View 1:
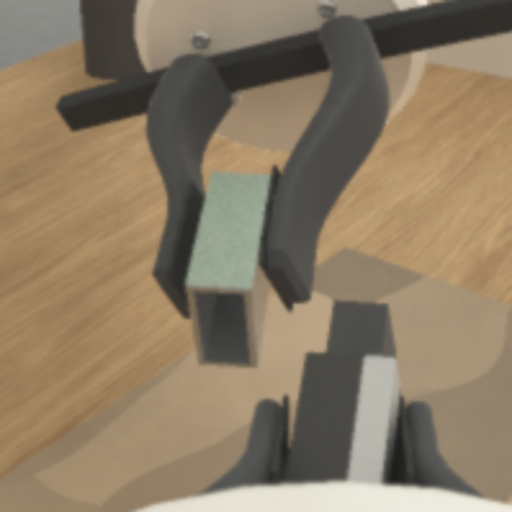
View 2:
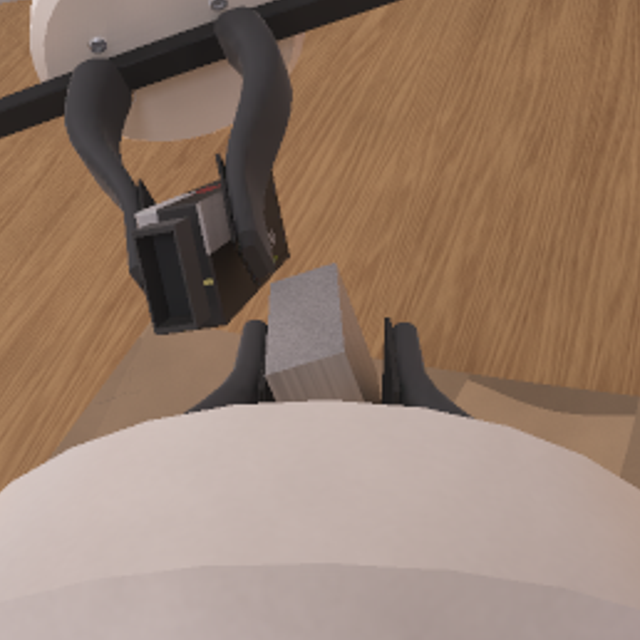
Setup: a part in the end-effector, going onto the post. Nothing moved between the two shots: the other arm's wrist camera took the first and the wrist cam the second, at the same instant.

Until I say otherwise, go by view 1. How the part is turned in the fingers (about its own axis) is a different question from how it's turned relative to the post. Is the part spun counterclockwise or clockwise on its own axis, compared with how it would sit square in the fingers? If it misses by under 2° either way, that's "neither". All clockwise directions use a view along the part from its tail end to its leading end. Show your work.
Across its leading end, its midline runs from (191, 327) to (254, 331)
Square in the fingers, that would run from (194, 334) to (252, 324)
So it's rolled about 20° counterclockwise
So: Counterclockwise
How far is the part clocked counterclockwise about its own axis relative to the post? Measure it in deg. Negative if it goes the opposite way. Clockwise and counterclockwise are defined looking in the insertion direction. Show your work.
Across its leading end, its midline runs from (191, 327) to (254, 331)
Matched to the post, that would run from (192, 329) to (254, 329)
So it's rolled about 7° counterclockwise
So: 7
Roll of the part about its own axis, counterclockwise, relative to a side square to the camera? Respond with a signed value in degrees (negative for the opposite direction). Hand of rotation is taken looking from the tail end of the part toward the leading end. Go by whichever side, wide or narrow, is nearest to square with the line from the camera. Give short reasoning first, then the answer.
Across its leading end, its midline runs from (191, 327) to (254, 331)
Square to the camera, that would run from (191, 323) to (254, 335)
So it's rolled about 11° clockwise
So: -11
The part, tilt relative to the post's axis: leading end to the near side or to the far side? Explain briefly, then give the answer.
Leading end at (223, 329)
30 mm back along its center line: (243, 220)
If it were straight, that would be at (251, 196)
The difference has a component of 20.0 px to the far side
At about 2.47 px/mm, that's 20.0 / 2.47 = 8.1 mm
Its tail end leans asin(8.1 / 30) = 16° that way, so its leading end points to the near side
So: Near side
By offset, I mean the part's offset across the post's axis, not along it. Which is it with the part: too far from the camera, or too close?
Too far from the camera, 19.5 mm.
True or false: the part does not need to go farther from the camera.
True
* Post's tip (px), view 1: (366, 329)
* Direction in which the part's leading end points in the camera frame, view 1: [-0.06, 0.70, -0.72]
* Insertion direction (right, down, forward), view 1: [-0.13, 0.85, -0.50]
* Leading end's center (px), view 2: (325, 328)
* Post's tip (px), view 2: (164, 280)
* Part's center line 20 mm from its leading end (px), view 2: (328, 387)
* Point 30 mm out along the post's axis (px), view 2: (106, 319)
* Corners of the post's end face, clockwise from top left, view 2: (131, 231), (174, 224), (197, 329), (154, 335)
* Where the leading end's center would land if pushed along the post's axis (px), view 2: (327, 323)
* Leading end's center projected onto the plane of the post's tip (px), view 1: (219, 347)
